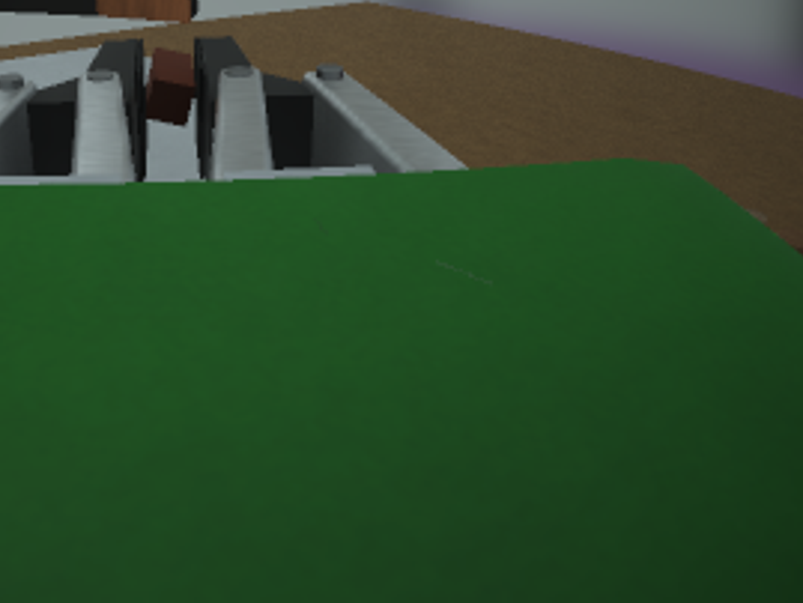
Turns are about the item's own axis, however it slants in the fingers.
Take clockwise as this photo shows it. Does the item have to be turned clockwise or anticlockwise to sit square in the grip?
anticlockwise

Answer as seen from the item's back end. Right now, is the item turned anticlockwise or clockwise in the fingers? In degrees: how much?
14 deg clockwise

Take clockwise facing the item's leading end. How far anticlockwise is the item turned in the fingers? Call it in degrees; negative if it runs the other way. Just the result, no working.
14
